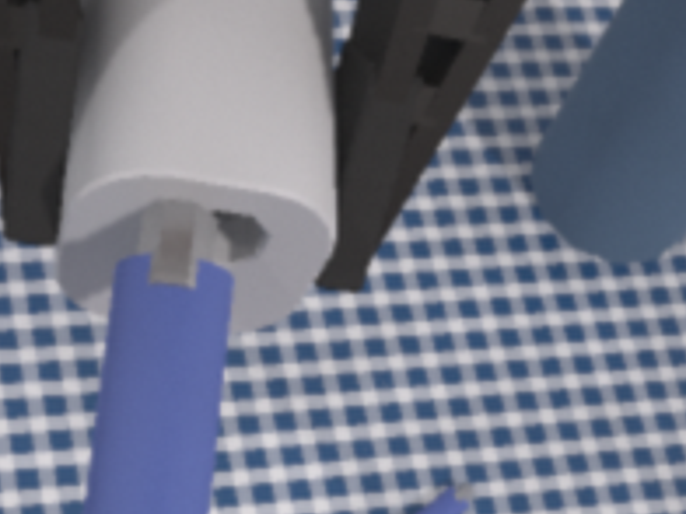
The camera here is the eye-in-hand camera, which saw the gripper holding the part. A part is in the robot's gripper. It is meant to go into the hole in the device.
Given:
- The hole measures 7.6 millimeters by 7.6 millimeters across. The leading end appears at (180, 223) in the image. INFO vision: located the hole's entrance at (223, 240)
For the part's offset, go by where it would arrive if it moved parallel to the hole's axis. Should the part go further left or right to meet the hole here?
right
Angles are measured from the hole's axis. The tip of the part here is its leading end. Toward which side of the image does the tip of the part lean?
Right
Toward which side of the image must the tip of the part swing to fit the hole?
Left
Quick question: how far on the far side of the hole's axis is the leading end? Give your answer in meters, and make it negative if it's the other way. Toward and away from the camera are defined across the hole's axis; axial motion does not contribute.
-0.0030
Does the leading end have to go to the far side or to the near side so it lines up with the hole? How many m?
far side, 0.0030 m
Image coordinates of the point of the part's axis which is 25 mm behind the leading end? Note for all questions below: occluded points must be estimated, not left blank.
(149, 485)
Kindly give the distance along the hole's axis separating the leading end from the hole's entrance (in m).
0.0004 m
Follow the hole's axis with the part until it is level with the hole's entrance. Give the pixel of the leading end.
(180, 219)
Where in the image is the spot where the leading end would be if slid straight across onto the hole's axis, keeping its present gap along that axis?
(223, 244)
